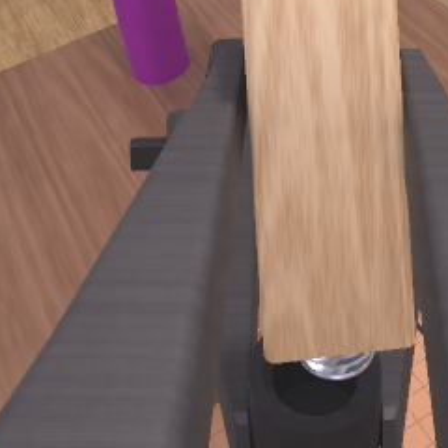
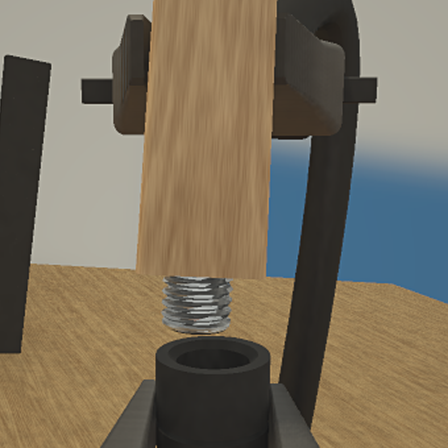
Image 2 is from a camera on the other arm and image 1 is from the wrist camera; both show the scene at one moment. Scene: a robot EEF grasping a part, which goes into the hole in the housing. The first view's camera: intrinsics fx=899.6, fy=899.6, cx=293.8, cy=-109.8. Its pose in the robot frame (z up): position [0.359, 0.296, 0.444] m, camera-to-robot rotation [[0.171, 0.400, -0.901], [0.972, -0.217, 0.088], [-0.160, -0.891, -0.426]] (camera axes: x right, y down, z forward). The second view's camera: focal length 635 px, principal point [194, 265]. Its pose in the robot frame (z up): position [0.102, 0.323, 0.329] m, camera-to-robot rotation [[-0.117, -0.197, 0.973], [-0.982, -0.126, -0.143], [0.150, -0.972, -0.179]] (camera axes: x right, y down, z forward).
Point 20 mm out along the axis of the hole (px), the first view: [314, 294]
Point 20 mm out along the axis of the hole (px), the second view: [213, 267]
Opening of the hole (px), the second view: [212, 353]
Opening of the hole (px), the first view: [314, 369]
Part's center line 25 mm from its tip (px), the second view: [201, 215]
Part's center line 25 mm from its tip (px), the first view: [329, 248]
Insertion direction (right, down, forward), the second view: [0.00, 0.98, 0.20]
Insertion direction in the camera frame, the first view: [0.01, 0.91, 0.41]
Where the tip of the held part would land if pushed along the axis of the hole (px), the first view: [335, 369]
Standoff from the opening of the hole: 6.6 mm

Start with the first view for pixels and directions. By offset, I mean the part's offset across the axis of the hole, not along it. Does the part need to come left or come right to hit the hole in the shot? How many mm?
Left, 4.0 mm

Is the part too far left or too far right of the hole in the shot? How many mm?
Right, 4.0 mm
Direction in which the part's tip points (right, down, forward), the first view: [0.06, 0.91, 0.41]
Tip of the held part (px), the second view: [195, 324]
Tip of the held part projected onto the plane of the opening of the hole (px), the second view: [195, 352]
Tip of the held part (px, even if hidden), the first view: [335, 345]

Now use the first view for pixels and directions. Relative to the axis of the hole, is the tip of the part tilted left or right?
Right

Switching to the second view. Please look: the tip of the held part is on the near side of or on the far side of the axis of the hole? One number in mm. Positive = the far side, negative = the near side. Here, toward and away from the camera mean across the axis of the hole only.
0.3

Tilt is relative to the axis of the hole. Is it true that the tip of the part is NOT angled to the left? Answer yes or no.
no

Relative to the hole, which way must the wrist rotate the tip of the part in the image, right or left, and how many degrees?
Right, 3 degrees

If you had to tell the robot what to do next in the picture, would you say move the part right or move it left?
I'd say move it right.
